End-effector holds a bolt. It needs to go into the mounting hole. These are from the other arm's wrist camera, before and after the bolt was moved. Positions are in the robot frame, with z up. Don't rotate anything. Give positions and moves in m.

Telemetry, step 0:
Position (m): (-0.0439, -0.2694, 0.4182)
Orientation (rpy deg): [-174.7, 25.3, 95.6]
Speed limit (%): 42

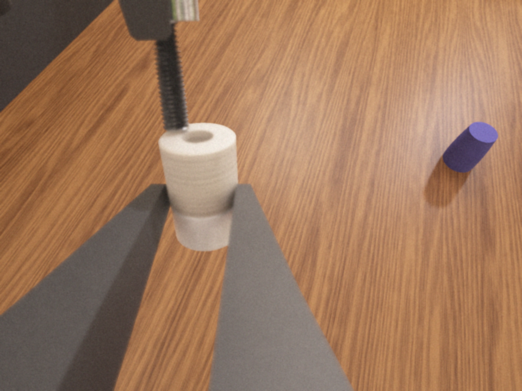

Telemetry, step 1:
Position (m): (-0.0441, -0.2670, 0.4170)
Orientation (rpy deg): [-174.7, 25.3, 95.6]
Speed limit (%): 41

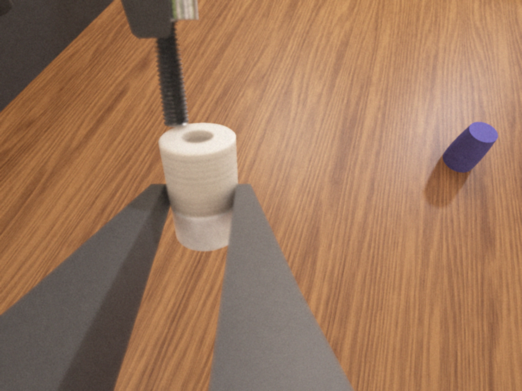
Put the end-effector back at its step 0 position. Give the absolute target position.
(-0.0439, -0.2694, 0.4182)
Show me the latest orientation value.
[-174.7, 25.3, 95.6]
